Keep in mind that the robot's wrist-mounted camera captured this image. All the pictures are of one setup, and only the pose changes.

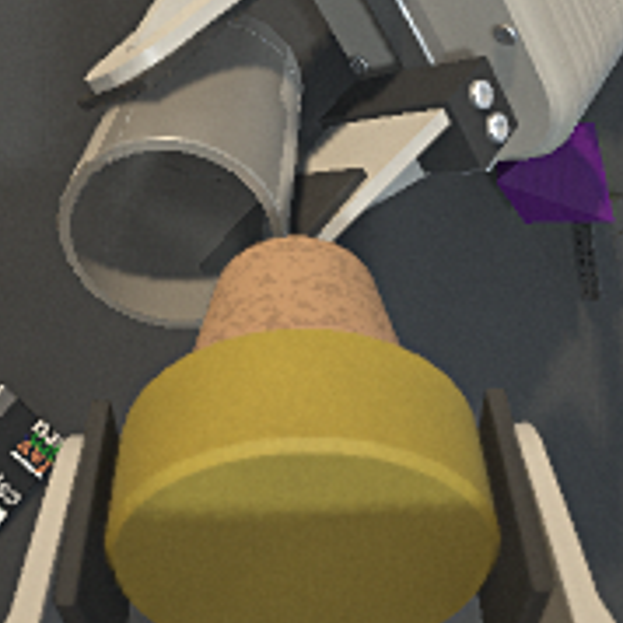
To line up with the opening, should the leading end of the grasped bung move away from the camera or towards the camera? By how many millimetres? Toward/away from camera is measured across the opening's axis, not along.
towards, 2.7 mm

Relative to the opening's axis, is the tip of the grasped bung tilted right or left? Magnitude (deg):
left, 4 degrees

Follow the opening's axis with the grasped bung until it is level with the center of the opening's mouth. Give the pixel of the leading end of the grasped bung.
[297, 277]

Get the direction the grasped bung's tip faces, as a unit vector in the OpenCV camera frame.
[-0.03, -0.66, 0.75]

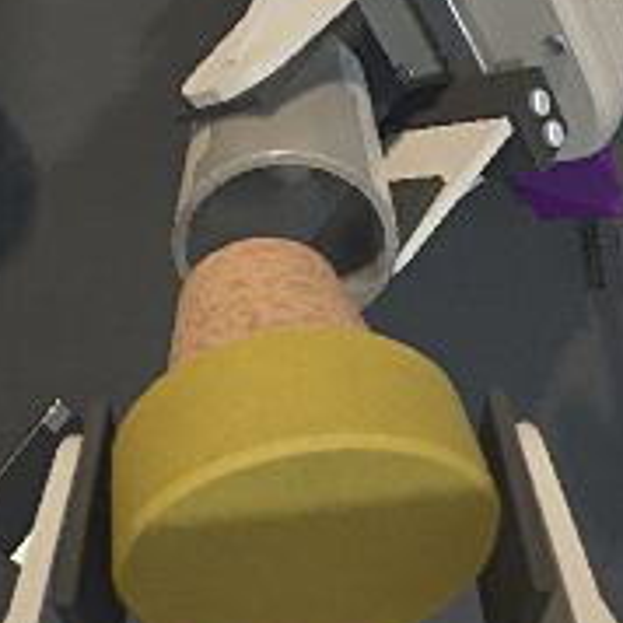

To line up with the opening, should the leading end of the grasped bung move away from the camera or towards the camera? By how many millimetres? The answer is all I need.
towards, 2.5 mm

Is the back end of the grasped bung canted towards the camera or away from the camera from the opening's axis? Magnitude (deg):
0 degrees

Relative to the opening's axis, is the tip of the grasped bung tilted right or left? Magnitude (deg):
left, 8 degrees

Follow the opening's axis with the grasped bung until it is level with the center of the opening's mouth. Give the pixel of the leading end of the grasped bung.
[261, 265]

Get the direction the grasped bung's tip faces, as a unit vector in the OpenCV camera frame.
[-0.16, -0.65, 0.74]

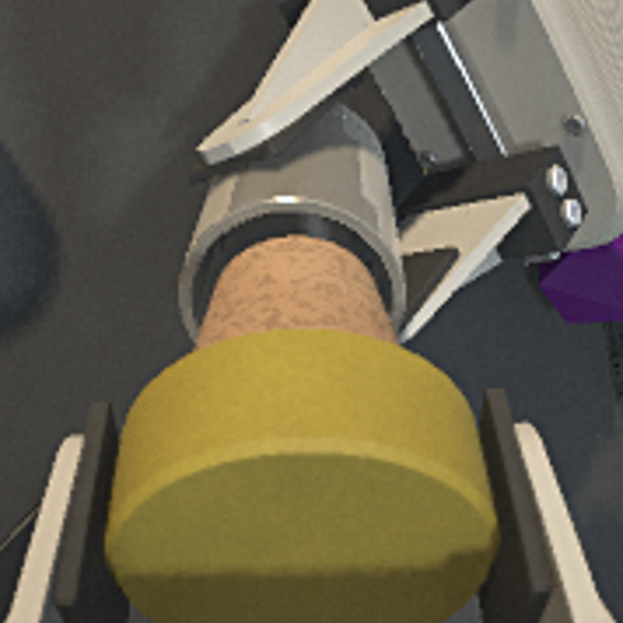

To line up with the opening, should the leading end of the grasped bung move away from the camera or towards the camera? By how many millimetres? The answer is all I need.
away, 2.6 mm

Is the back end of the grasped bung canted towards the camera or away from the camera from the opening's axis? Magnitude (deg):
away, 9 degrees

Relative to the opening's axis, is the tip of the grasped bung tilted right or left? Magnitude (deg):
left, 4 degrees

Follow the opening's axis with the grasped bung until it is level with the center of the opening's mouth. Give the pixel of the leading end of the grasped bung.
[296, 290]

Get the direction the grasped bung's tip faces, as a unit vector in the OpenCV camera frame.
[-0.03, -0.66, 0.75]

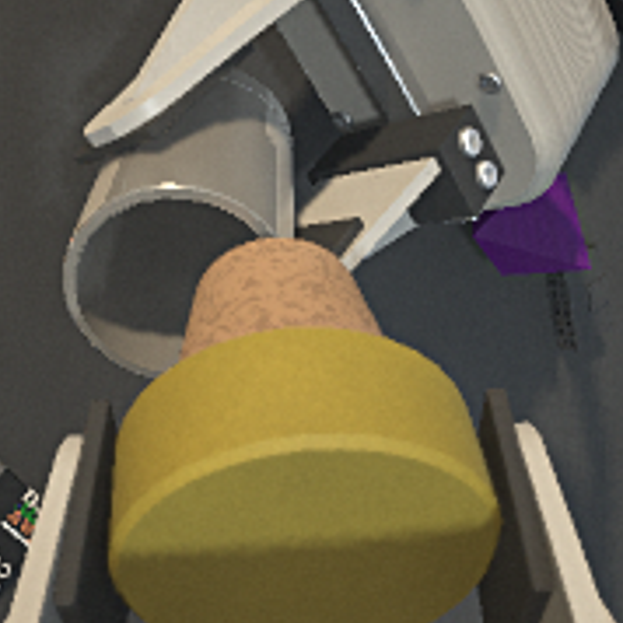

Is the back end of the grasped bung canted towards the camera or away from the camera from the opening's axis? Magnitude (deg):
away, 4 degrees

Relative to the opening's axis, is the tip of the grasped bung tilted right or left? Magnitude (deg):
left, 5 degrees

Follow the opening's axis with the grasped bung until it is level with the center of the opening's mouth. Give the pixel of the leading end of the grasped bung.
[276, 299]

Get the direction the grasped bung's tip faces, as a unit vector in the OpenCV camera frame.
[-0.10, -0.65, 0.75]

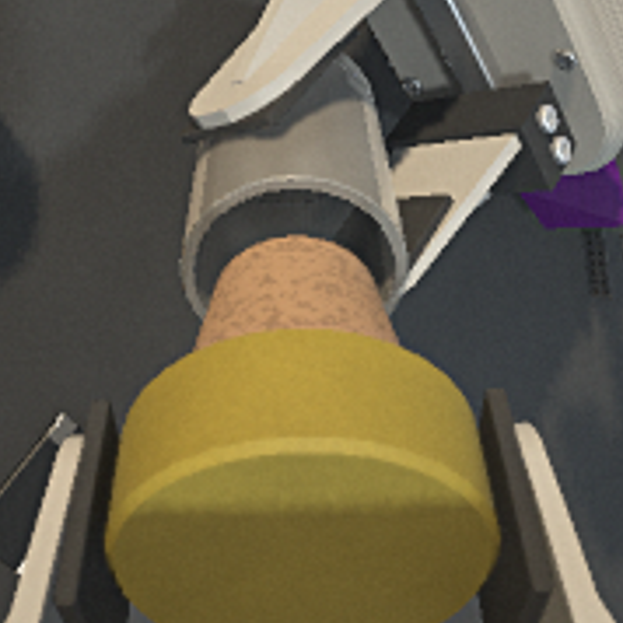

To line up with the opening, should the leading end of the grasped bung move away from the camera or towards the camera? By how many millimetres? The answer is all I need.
0.0 mm

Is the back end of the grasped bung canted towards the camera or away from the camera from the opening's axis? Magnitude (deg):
0 degrees

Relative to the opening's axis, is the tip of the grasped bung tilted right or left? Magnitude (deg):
0 degrees

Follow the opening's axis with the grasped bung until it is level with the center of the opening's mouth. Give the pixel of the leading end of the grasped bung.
[294, 275]

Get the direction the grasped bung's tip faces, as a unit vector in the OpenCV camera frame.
[-0.03, -0.66, 0.75]

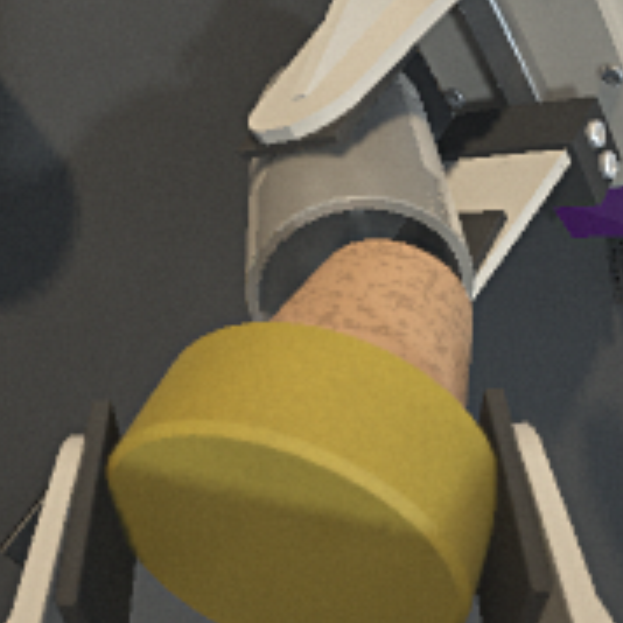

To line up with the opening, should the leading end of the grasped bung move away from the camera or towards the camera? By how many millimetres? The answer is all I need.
away, 1.0 mm

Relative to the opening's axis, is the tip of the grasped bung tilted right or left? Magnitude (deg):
right, 21 degrees

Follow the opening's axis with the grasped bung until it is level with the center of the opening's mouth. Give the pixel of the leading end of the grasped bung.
[388, 286]

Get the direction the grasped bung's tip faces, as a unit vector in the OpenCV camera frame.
[0.34, -0.63, 0.70]
